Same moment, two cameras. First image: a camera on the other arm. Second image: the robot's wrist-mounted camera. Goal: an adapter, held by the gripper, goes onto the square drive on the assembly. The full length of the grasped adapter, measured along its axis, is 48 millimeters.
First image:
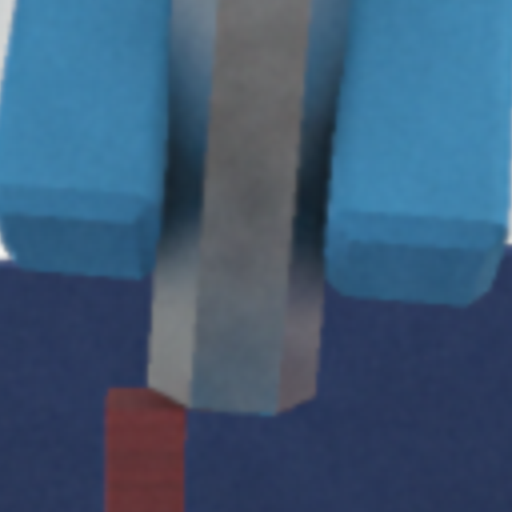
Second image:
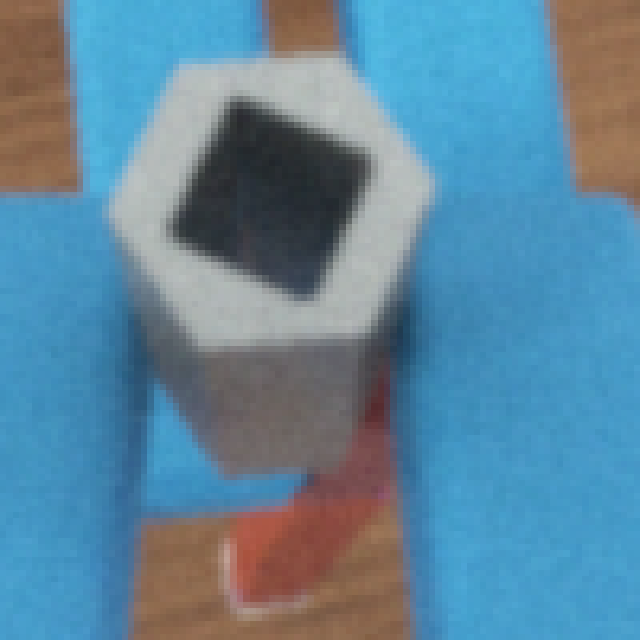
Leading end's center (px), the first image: (230, 394)
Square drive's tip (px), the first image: (145, 398)
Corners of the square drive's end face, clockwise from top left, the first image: (107, 388), (183, 389), (185, 409), (105, 409)
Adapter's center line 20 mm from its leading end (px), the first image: (249, 147)
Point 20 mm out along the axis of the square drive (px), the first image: (147, 152)
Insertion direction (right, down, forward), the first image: [-0.01, 0.97, 0.23]
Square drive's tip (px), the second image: (387, 370)
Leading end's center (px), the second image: (271, 373)
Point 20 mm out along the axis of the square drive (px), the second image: (425, 308)
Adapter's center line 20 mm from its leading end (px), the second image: (271, 315)
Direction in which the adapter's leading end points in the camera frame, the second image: [0.00, 0.34, 0.94]
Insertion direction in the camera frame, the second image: [-0.06, 0.35, 0.94]
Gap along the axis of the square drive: 0.5 mm
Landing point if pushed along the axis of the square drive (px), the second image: (271, 374)
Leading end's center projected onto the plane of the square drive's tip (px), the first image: (230, 400)
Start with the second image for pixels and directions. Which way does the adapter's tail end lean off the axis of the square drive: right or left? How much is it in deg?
3 degrees left
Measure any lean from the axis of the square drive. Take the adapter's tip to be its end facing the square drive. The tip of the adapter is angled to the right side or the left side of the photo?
It is angled to the right side.
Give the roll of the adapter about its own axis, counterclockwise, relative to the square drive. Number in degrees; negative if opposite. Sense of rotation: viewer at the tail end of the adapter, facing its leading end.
-32
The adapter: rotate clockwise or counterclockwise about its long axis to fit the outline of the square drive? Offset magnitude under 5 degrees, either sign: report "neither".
Counterclockwise
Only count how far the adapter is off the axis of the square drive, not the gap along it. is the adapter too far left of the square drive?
yes
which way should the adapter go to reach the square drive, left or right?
right
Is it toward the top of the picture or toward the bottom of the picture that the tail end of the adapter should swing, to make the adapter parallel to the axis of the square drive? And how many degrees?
1 degree up
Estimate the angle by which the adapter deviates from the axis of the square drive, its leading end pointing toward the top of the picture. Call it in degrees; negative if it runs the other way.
1
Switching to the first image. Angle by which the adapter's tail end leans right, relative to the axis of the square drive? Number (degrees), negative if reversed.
3
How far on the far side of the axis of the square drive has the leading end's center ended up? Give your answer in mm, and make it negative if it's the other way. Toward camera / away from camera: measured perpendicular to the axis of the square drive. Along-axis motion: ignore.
-0.3
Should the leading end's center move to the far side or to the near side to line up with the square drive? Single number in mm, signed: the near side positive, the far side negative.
-0.3
